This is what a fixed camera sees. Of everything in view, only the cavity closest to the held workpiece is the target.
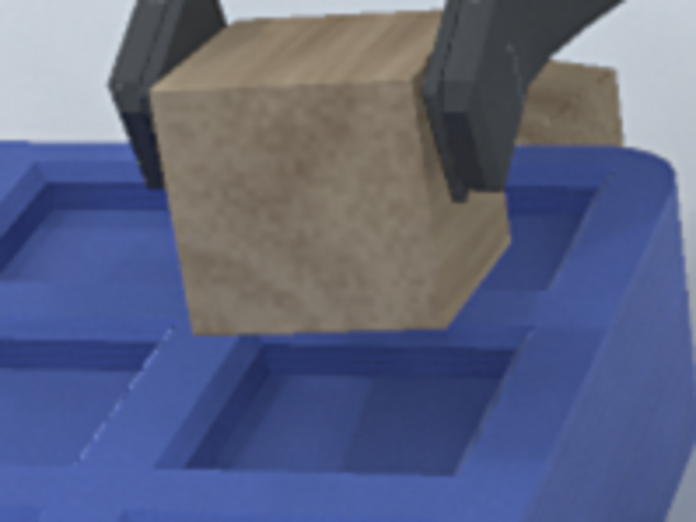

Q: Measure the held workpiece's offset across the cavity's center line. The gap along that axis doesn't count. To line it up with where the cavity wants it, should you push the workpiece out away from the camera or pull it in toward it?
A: Pull in
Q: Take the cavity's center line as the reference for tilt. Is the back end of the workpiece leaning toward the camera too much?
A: No
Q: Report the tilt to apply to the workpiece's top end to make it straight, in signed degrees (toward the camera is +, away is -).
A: +8°
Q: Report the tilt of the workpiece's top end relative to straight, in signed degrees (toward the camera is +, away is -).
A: -8°
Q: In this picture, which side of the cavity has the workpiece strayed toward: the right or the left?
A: It has strayed toward the right.
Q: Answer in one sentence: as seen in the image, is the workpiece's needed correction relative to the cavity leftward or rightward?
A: Its needed correction is leftward.
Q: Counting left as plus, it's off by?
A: -2.6 mm
